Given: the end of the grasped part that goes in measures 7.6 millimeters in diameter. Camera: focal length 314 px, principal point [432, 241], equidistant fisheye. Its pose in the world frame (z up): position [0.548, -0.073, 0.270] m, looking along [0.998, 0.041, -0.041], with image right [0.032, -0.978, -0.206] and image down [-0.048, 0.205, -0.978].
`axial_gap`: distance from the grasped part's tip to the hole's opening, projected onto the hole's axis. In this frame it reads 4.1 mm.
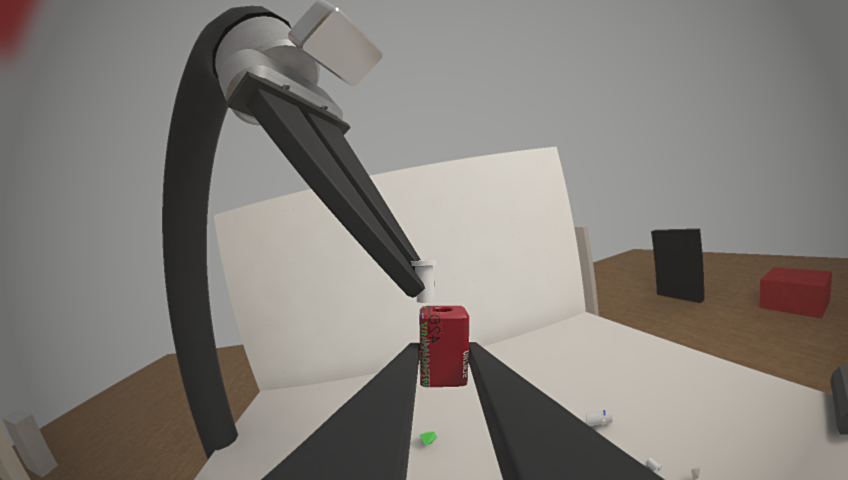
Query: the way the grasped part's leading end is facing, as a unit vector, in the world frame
[-0.09, 0.16, -0.98]
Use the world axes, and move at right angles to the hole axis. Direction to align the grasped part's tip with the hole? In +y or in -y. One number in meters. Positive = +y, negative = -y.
-0.007
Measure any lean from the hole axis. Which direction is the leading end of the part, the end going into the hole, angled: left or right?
right
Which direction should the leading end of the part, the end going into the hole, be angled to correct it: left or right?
left
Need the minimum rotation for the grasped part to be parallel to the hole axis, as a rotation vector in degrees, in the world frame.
[3, -3, -1]
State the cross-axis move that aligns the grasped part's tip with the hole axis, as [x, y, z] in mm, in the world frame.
[3.4, -6.7, -1.5]
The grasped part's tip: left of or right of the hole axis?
left
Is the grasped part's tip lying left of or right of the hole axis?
left
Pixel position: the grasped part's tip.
[425, 301]
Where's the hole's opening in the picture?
[442, 309]
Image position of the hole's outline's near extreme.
[442, 311]
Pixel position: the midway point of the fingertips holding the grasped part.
[424, 291]
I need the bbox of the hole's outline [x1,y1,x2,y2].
[432, 307, 452, 311]
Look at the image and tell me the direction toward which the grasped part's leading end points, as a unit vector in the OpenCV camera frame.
[0.05, 1.00, -0.05]
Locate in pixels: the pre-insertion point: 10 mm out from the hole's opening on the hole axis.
[442, 286]
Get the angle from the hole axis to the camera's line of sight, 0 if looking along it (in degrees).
77
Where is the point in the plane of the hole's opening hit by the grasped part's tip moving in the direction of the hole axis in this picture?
[425, 311]
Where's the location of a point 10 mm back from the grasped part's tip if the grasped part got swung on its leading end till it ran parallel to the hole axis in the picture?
[425, 277]
